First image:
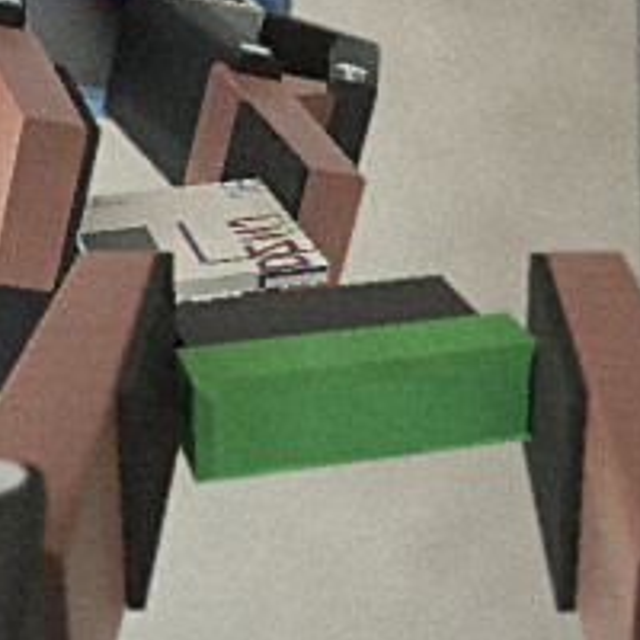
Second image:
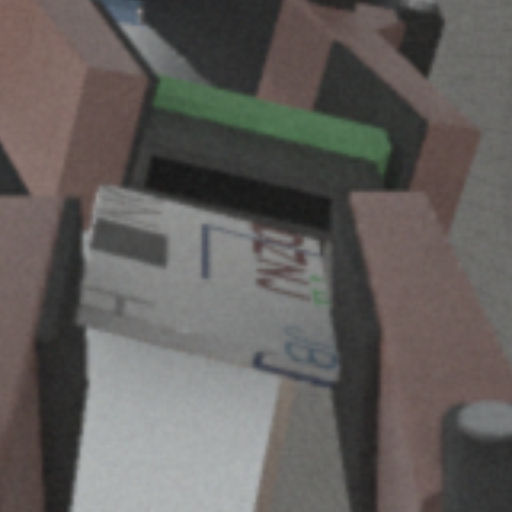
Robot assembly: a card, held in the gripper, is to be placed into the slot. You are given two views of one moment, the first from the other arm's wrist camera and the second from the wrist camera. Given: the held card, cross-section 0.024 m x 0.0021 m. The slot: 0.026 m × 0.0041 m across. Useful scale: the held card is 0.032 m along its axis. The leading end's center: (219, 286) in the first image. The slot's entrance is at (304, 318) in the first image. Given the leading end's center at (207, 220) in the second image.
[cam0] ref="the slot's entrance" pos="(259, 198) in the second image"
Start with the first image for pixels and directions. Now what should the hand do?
Shift the card 6 mm right. Then guide it straight in.
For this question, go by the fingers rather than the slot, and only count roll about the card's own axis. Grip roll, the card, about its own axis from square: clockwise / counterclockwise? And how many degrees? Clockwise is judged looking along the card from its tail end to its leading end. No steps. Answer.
16.4° clockwise
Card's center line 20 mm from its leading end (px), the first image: (182, 227)
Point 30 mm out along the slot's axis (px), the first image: (237, 223)
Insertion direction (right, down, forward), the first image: [0.28, 0.35, -0.89]
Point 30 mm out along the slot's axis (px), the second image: (269, 305)
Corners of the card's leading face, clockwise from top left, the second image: (100, 182), (318, 240), (312, 257), (95, 200)
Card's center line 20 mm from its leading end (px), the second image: (207, 294)
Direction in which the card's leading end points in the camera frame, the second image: [-0.01, -0.34, 0.94]
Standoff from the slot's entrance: 12 mm
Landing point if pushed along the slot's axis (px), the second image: (207, 183)
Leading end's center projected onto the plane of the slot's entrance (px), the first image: (244, 327)
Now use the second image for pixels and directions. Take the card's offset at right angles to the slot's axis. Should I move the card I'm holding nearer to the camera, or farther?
I should move it farther.
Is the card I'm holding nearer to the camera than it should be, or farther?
It's nearer than it should be.
